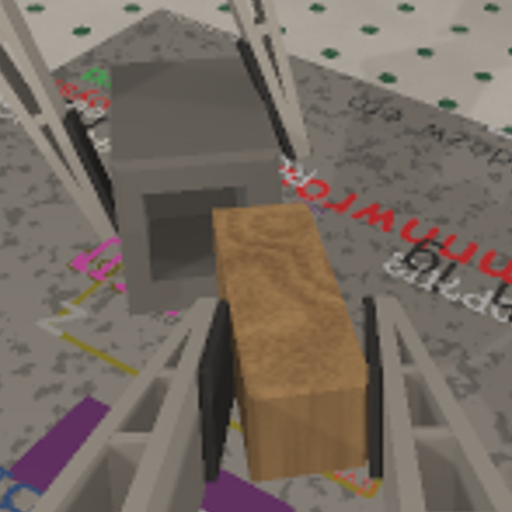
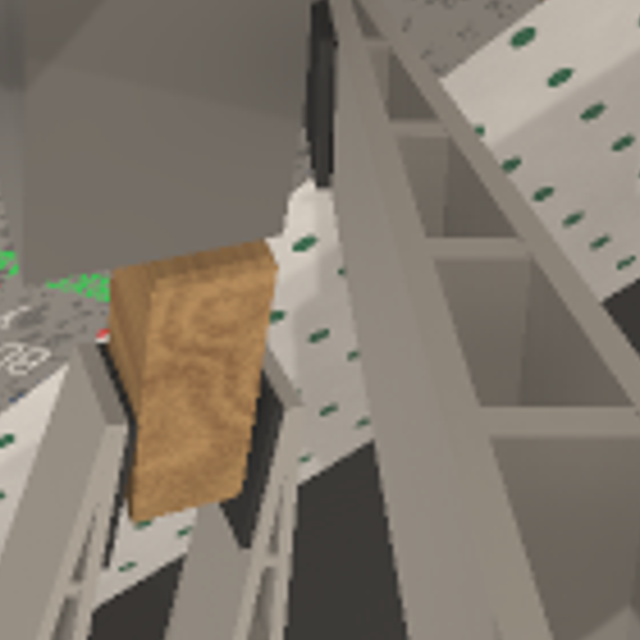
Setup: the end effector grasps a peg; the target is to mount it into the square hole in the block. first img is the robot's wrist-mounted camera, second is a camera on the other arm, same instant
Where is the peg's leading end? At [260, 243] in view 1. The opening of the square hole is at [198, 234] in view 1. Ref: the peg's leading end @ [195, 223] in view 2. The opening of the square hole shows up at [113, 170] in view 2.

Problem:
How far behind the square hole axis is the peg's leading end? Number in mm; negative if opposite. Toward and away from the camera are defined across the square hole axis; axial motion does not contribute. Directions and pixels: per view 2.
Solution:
1.4

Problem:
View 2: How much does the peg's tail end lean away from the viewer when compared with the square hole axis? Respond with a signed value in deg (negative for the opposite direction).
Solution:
0
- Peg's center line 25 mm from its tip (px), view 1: [280, 319]
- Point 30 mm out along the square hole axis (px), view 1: [211, 321]
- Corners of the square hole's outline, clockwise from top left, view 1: [141, 194], [246, 185], [250, 271], [151, 281]
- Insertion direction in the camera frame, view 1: [-0.20, -0.51, 0.83]
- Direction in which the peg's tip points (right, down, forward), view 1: [-0.20, -0.51, 0.83]
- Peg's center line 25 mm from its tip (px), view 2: [182, 343]
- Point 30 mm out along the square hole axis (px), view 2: [104, 322]
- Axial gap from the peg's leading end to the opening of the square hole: 10.0 mm
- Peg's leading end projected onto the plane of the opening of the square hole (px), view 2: [201, 169]
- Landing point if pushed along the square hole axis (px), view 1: [254, 218]
